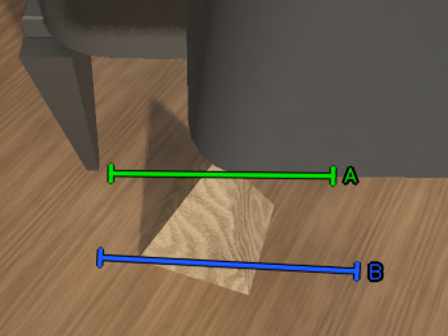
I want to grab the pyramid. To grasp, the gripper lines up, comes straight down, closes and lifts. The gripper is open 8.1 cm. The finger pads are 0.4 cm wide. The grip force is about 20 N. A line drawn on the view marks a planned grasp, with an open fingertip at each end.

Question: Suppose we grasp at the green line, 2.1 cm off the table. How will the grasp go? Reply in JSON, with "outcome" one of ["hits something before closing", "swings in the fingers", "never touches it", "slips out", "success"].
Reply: {"outcome": "slips out"}
